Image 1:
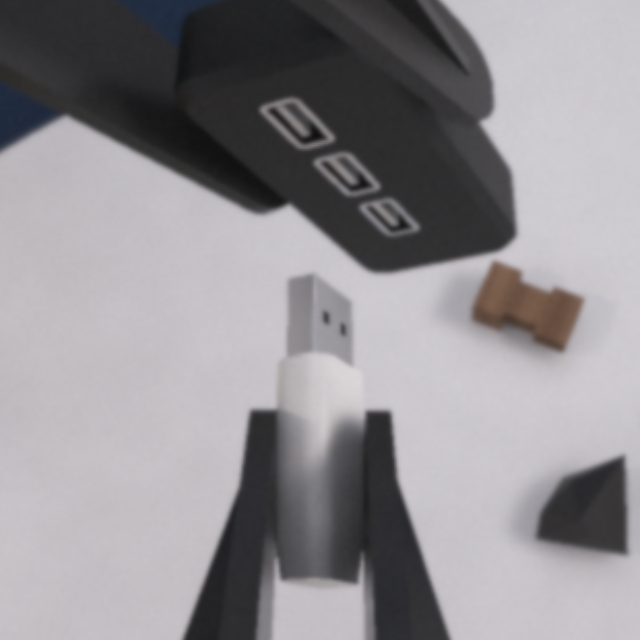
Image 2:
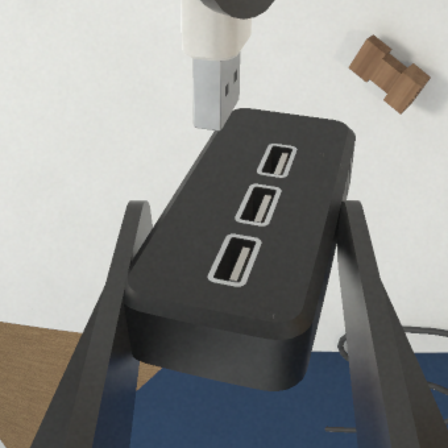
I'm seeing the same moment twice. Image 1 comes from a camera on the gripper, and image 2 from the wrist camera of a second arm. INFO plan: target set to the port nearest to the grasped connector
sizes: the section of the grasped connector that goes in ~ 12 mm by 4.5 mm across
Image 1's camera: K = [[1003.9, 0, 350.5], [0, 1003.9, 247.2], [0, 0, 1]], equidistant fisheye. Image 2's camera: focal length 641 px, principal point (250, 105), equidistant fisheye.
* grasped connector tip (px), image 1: (321, 289)
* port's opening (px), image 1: (298, 124)
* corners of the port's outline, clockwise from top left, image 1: (265, 109), (293, 101), (329, 138), (302, 145)
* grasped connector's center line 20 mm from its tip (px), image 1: (320, 422)
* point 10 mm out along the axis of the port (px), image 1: (296, 178)
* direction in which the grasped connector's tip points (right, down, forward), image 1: [-0.01, -0.90, 0.43]
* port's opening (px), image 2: (235, 259)
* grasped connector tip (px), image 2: (217, 113)
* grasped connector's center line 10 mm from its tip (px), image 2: (217, 56)
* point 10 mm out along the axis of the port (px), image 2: (236, 215)
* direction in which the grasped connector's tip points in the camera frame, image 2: [-0.03, 0.90, 0.44]
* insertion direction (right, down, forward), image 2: [-0.03, 0.90, 0.44]
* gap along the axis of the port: 29.0 mm
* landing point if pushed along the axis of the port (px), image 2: (217, 251)
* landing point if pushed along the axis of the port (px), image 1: (322, 121)
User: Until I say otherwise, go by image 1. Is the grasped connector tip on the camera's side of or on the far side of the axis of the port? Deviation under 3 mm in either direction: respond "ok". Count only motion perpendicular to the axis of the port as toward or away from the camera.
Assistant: ok
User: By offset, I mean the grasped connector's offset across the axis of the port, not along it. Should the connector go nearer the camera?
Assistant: No
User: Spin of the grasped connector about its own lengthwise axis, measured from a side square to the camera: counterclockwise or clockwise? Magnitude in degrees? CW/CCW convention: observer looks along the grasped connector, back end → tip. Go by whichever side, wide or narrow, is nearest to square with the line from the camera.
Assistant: 28 degrees counterclockwise
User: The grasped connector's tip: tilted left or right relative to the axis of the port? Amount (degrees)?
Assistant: 0 degrees
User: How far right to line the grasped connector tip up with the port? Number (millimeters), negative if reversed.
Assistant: -3.9
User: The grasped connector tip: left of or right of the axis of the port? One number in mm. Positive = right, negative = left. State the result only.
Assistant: 3.9
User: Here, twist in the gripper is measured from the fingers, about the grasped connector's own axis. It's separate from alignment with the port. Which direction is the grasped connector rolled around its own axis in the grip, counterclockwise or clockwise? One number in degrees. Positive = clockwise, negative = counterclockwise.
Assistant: -28
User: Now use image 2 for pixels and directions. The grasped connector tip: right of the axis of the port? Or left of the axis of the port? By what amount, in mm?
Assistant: 3.4 mm left
